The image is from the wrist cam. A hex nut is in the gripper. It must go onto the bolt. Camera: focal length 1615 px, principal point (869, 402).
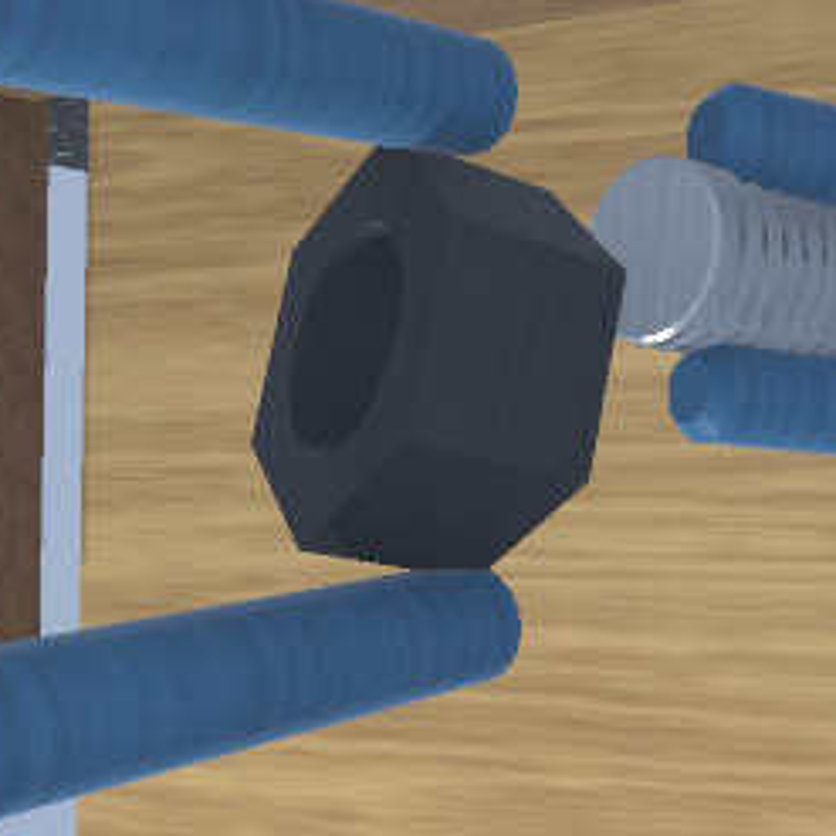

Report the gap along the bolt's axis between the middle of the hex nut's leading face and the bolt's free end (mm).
15 mm
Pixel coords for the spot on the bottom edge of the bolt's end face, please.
(629, 336)
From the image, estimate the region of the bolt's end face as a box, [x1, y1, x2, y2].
[584, 159, 712, 337]
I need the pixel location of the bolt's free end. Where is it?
(646, 248)
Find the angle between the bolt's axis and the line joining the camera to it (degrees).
46 degrees
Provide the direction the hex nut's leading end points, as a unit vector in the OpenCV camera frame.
[0.74, 0.22, 0.64]
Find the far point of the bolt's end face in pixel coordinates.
(586, 239)
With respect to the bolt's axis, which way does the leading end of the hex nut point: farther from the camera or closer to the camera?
Closer
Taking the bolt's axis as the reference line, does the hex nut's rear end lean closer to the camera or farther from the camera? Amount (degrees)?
Farther, 12 degrees
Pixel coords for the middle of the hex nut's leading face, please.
(516, 382)
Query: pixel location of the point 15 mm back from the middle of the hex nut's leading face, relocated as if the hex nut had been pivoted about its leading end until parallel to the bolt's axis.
(379, 363)
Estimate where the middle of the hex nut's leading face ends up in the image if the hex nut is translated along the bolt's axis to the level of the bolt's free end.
(632, 398)
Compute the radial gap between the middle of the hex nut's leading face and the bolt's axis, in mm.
15 mm
